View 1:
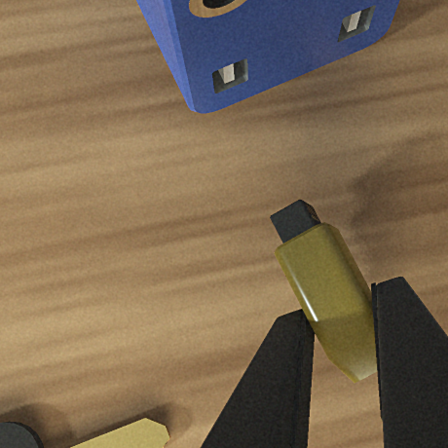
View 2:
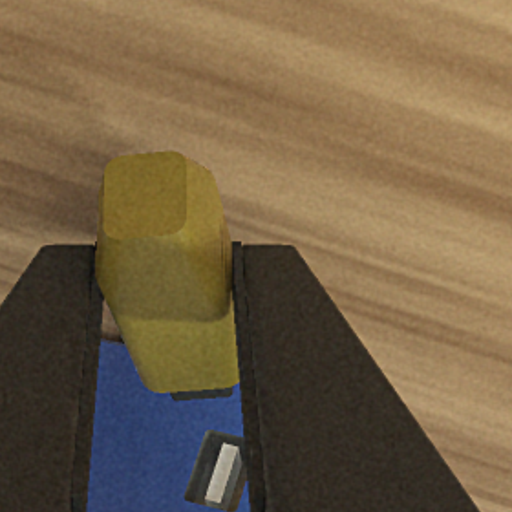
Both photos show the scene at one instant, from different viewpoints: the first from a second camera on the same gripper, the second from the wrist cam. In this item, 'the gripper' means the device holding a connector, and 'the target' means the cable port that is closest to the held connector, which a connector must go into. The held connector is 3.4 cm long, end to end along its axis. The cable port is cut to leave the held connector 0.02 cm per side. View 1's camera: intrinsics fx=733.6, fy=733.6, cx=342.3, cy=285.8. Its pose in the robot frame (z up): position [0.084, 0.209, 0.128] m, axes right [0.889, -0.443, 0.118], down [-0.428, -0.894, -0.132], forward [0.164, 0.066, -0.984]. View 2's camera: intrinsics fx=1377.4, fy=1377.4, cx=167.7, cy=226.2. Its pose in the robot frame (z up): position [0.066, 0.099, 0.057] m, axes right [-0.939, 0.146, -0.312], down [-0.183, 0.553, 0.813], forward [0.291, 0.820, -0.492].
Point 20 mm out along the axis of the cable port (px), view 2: (201, 400)
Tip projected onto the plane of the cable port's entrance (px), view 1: (227, 80)
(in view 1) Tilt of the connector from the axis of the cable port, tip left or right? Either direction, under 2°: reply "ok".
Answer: ok
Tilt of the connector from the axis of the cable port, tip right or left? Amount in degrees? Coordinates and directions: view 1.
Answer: Left, 1°
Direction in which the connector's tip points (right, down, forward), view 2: [0.17, 0.52, 0.84]
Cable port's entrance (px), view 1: (230, 76)
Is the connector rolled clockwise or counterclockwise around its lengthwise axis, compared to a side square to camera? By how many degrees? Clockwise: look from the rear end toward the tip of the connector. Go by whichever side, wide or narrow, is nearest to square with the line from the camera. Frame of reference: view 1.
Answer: Counterclockwise, 9°
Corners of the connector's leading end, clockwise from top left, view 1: (268, 216), (300, 198), (312, 205), (282, 222)
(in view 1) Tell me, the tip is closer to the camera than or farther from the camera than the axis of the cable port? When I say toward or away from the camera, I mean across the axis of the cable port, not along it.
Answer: Farther
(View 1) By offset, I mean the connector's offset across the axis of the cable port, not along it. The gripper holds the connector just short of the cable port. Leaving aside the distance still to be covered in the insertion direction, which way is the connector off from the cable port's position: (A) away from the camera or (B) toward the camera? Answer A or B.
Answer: A
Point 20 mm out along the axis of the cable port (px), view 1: (276, 168)
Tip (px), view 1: (291, 210)
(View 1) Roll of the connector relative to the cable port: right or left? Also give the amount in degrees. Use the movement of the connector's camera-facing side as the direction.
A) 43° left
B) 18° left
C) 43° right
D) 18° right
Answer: B
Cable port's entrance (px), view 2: (220, 470)
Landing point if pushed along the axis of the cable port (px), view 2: (229, 462)
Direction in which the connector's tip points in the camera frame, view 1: [-0.46, -0.88, 0.11]
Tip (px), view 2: (202, 359)
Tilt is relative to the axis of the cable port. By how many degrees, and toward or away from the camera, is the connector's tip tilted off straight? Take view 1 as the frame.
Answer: 2 degrees, away from the camera.
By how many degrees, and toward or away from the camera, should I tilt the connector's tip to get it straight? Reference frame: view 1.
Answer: 2 degrees, toward the camera.
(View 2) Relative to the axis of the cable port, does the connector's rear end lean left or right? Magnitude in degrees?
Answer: Left, 2°
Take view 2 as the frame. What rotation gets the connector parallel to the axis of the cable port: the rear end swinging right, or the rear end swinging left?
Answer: Right
